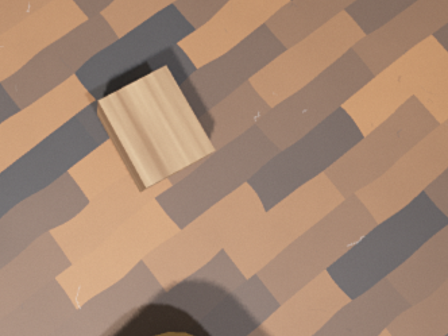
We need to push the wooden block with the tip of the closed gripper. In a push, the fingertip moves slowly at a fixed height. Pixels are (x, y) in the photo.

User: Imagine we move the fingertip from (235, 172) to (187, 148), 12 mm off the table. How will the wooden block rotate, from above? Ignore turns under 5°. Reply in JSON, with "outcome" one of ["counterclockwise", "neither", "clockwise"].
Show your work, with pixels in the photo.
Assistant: In the photo, it goes mostly left.
The center of mass is at (152, 131).
The push's line passes through the center of mass.
Pushing left, through the center of mass, slides it with almost no turn.
Answer: {"outcome": "neither"}
